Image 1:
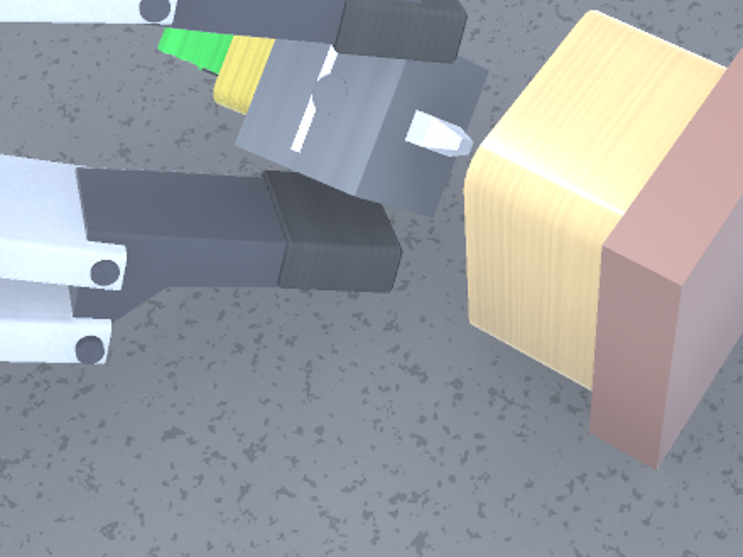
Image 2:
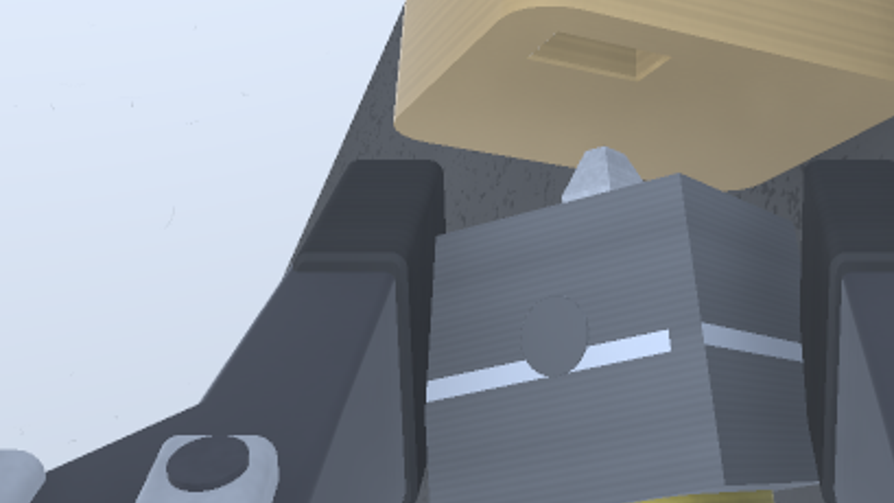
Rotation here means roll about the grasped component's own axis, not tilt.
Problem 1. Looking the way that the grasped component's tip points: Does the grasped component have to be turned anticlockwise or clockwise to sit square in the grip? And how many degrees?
clockwise, 26°
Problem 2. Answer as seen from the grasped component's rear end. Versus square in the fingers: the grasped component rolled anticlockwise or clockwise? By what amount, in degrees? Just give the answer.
anticlockwise, 26°
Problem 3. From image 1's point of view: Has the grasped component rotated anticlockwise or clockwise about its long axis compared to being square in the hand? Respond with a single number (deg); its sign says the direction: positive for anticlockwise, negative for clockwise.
-26
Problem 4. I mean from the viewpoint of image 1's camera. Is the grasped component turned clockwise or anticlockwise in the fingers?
clockwise
